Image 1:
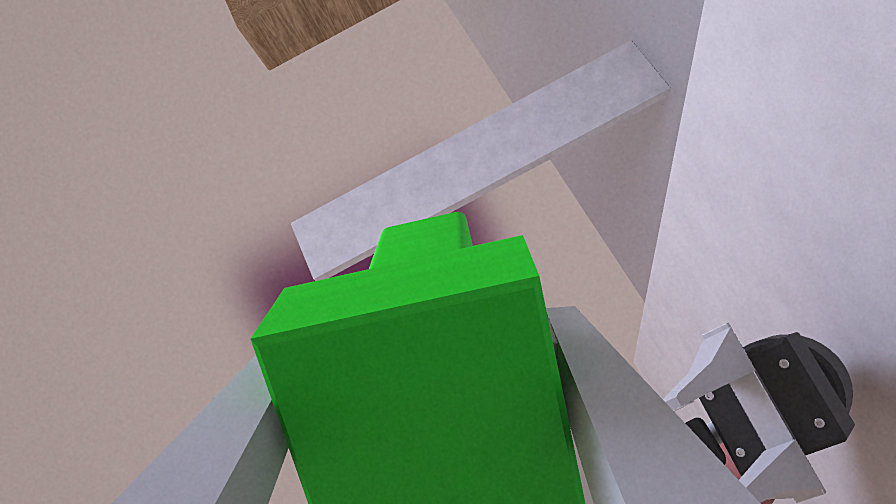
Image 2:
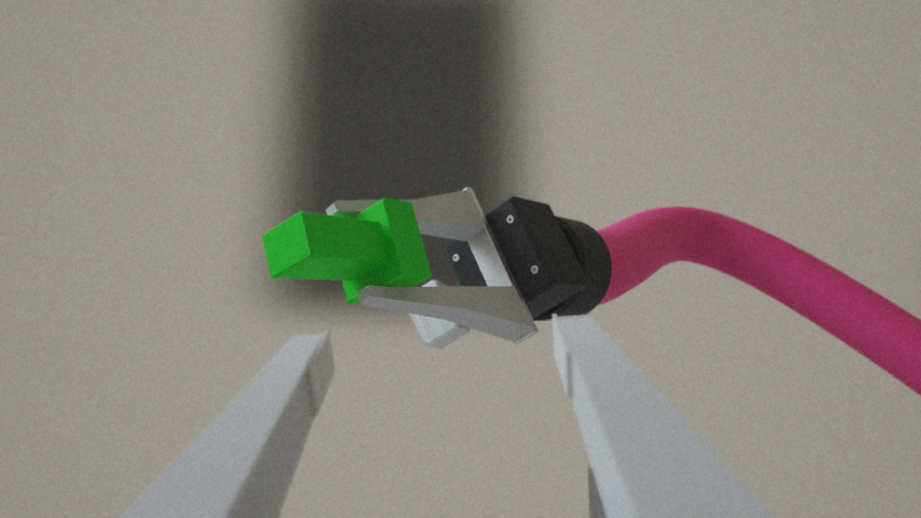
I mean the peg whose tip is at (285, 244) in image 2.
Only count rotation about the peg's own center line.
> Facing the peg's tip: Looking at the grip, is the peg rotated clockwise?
yes
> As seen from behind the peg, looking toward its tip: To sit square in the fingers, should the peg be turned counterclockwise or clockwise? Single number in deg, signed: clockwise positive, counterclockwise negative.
9
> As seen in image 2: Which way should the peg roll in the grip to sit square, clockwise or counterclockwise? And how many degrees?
counterclockwise, 9°
